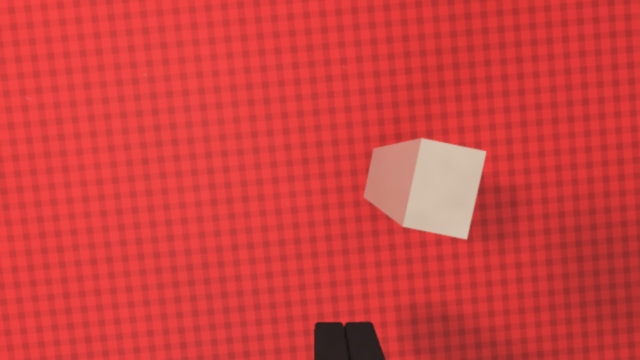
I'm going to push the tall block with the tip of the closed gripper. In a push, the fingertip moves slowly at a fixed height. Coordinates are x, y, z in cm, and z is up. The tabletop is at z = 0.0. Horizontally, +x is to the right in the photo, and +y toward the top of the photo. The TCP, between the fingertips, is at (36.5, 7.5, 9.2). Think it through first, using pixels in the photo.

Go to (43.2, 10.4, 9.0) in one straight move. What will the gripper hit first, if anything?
Path of the gripper's tip: (343, 351) to (531, 266)
Height above the table: 9.2 cm to 9.0 cm
Nothing is in the way.
Answer: Nothing
